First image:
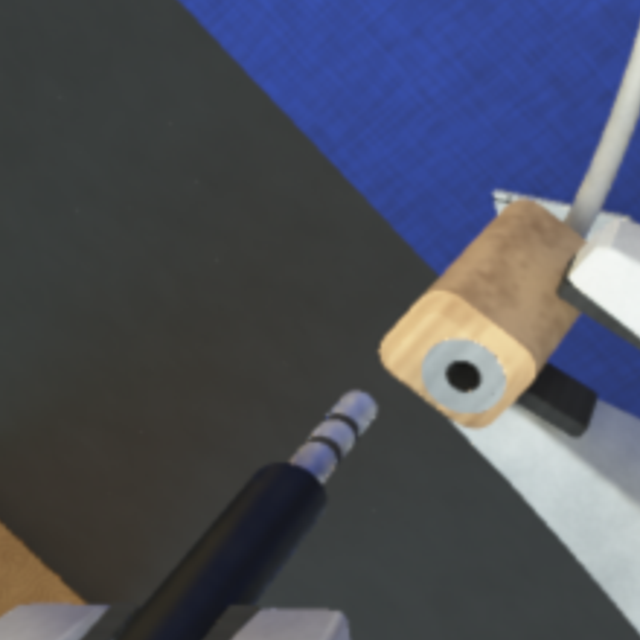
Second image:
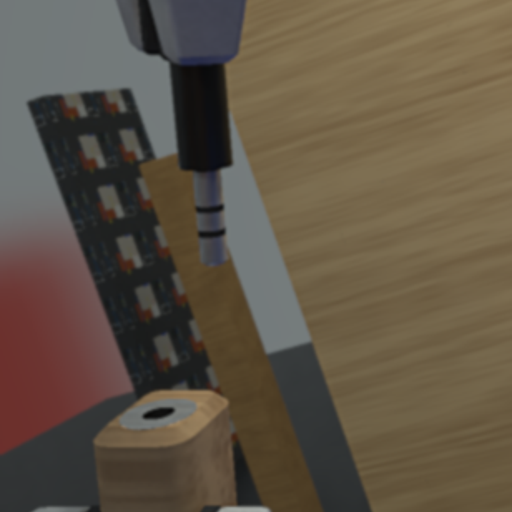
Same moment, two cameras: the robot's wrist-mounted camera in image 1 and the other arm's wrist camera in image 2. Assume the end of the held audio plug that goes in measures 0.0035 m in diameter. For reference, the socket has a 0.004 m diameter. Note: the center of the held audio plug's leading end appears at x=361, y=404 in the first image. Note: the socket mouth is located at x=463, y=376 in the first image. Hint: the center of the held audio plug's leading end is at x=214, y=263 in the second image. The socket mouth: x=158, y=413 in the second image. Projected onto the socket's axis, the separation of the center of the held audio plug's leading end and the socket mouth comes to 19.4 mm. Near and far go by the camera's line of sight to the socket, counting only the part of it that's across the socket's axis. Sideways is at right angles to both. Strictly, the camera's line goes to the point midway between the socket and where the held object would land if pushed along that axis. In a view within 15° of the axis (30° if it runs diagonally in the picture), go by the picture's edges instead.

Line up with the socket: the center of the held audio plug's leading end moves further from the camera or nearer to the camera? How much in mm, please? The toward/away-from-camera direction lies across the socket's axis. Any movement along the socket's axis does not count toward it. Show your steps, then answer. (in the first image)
The first image: leading end at x=361, y=404, socket at x=463, y=376
The second image: leading end at x=214, y=263, socket at x=158, y=413
Let g be the gap along the axis, d the offset away from the first image's camera, and s the offset to the right in the first image
s ≈ -6.1 mm
In the first image it looks 7.1 mm out along the axis: 0.63 g + 0.78 d + 0.02 s = 7.1
In the second image it looks 18.8 mm out along the axis: 0.92 g + 0.18 d - 0.33 s = 18.8
Solving: g = 19.5 mm, d = -6.5 mm
Final answer: further, 6.5 mm
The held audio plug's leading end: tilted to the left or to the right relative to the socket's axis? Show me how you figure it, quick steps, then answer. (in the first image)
Leading end at x=361, y=404
30 mm back along its center line: x=185, y=624
If it were straight, that would be at x=170, y=619
The difference has a component of 14.5 px to the right
At about 13.22 px/mm, that's 14.5 / 13.22 = 1.1 mm
Its tail end leans asin(1.1 / 30) = 2° that way, so its leading end points to the left
Final answer: left
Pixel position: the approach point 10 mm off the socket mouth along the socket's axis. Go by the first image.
x=421, y=428
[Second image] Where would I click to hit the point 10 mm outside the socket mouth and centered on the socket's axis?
x=152, y=344
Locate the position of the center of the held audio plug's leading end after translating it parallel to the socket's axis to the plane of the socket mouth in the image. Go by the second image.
x=225, y=393
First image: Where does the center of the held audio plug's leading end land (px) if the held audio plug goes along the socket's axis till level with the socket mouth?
x=449, y=304
